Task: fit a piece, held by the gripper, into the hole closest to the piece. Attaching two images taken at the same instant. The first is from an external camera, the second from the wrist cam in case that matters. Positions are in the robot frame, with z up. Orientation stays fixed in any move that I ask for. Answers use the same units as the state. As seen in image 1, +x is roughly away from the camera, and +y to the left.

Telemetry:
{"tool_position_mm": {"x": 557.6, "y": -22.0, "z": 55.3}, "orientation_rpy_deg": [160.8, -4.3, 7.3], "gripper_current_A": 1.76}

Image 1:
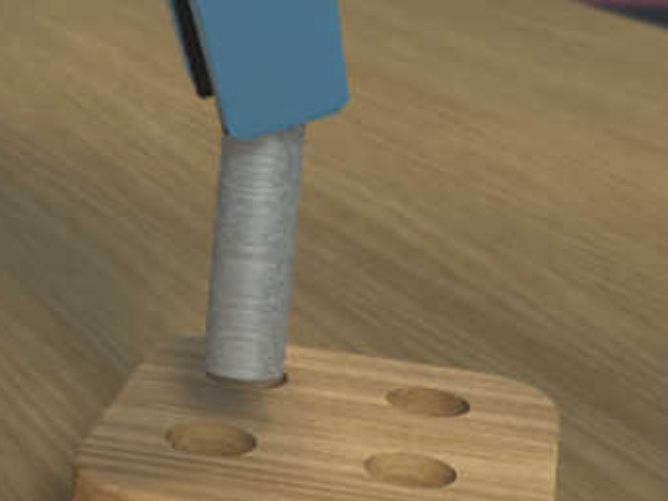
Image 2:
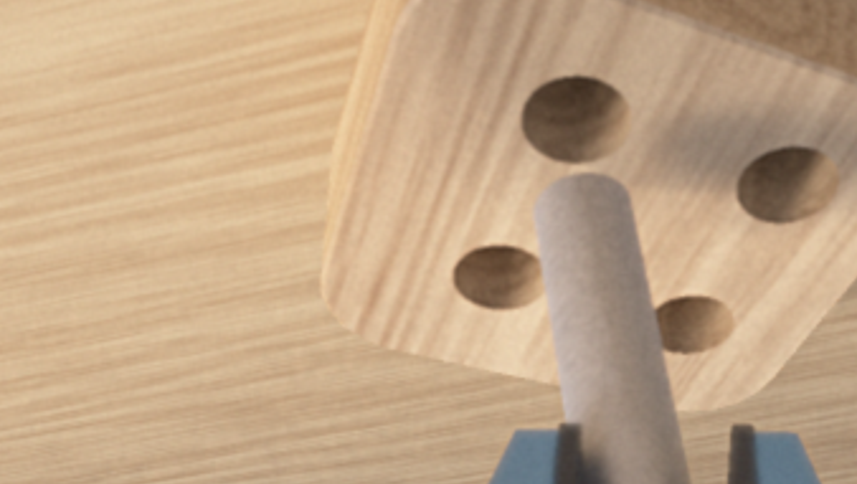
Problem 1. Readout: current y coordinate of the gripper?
-22.0
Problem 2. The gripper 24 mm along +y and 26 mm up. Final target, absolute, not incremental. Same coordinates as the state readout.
{"x": 557.6, "y": 2.0, "z": 81.3}
